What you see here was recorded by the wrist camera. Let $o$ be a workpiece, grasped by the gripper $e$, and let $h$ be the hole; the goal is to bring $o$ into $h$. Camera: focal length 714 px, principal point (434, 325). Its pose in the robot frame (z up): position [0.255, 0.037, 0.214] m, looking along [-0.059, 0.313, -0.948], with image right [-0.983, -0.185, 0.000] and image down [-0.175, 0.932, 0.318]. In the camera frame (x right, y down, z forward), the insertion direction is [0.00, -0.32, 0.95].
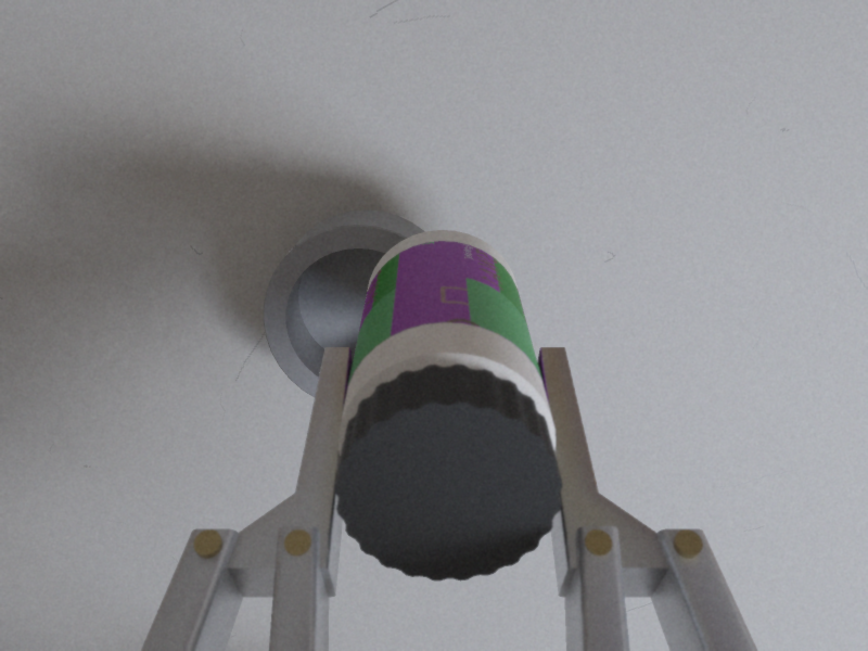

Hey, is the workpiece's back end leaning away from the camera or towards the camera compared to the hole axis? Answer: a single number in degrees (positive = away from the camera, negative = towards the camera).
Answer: 8
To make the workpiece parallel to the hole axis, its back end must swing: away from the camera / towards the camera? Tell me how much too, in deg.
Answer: 8° towards
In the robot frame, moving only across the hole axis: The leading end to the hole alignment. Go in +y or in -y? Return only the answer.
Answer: +y
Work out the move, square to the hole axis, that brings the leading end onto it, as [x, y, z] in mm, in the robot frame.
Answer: [20.7, 12.6, 0.0]
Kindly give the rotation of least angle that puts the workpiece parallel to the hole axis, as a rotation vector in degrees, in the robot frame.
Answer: [8, 2, 0]
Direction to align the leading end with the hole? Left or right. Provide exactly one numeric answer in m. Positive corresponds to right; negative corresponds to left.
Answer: -0.0211
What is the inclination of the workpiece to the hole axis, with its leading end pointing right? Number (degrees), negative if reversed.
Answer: -1
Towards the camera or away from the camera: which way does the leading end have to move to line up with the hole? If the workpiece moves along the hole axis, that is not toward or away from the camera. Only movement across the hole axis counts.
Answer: away
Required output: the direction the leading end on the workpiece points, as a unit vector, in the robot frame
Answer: [0.03, -0.14, -0.99]
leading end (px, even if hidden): (442, 298)
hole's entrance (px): (360, 321)
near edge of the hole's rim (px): (370, 249)
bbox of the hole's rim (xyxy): [285, 248, 435, 390]
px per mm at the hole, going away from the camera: 3.4
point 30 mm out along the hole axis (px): (348, 361)
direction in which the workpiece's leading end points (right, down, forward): [0.00, -0.45, 0.89]
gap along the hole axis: 0.0062 m
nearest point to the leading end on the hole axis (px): (358, 329)
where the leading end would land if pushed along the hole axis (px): (442, 292)
